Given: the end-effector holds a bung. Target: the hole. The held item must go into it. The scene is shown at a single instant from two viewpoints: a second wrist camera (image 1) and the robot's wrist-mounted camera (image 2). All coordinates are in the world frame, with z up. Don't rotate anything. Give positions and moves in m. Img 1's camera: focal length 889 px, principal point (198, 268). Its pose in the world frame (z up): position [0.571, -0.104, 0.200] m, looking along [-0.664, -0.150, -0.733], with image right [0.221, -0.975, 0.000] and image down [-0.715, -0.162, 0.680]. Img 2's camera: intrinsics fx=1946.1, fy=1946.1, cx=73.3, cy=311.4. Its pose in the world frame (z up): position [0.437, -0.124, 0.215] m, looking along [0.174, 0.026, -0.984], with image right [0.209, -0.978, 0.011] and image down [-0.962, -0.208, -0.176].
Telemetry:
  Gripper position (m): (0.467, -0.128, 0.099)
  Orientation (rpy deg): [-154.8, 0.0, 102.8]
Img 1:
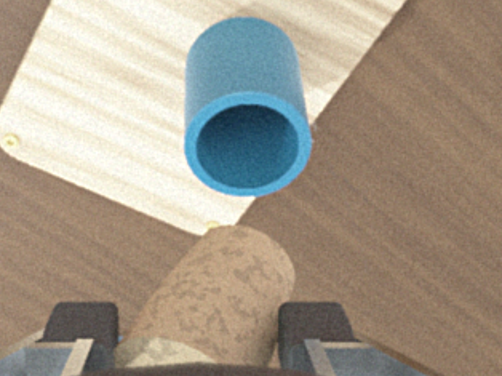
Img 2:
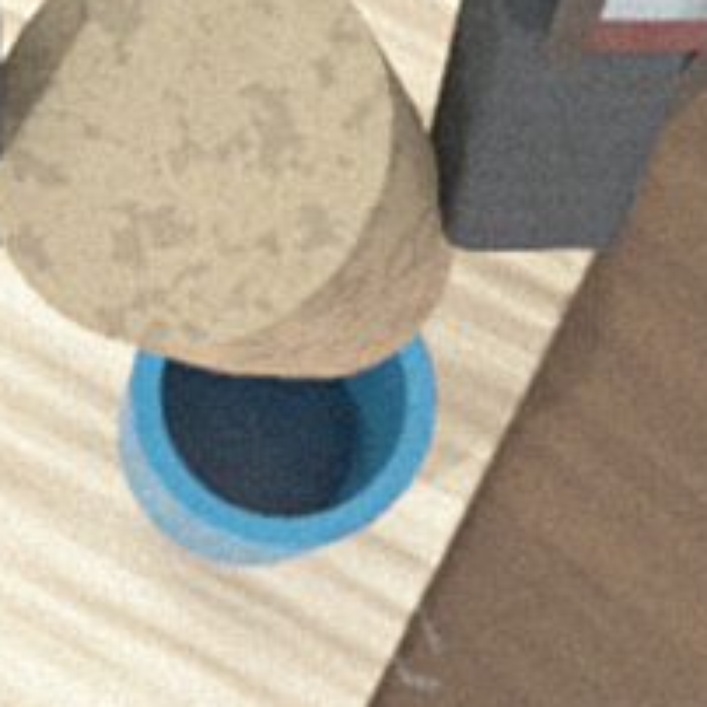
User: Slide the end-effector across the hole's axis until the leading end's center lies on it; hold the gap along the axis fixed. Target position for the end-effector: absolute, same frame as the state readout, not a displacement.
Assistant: (0.463, -0.131, 0.099)
